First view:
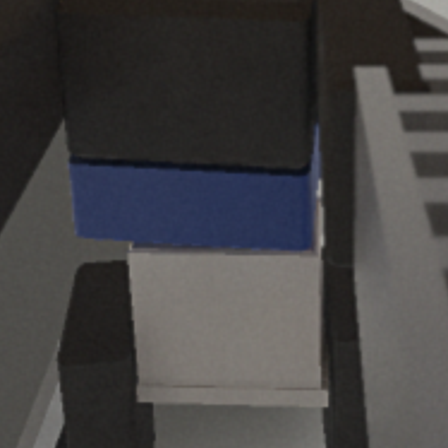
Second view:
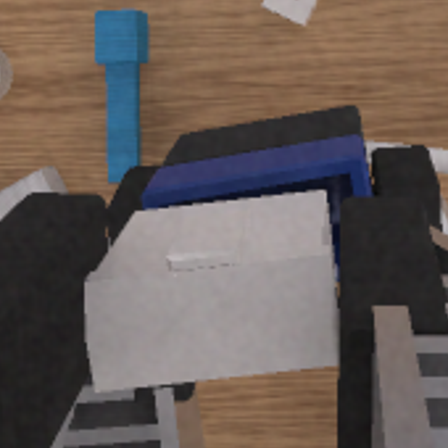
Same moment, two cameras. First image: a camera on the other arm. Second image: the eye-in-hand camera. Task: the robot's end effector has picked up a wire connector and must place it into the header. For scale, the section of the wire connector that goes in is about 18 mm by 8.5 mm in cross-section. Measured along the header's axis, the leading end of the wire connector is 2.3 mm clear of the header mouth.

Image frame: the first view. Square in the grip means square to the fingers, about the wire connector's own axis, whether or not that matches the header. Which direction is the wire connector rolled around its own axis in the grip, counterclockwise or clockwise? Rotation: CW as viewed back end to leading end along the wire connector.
Counterclockwise

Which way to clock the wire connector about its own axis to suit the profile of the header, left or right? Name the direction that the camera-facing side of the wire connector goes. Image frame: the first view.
Left

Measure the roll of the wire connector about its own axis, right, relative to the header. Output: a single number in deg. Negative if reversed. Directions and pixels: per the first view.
3
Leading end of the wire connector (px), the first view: (228, 221)
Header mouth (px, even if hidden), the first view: (203, 202)
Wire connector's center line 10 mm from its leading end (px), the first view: (232, 305)
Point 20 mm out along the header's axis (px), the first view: (211, 368)
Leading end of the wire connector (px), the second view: (236, 242)
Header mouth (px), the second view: (262, 234)
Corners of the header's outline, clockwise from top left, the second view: (158, 205), (350, 172), (366, 262), (177, 294)
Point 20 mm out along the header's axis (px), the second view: (243, 323)
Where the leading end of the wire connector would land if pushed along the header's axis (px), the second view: (239, 234)
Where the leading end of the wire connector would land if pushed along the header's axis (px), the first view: (227, 201)
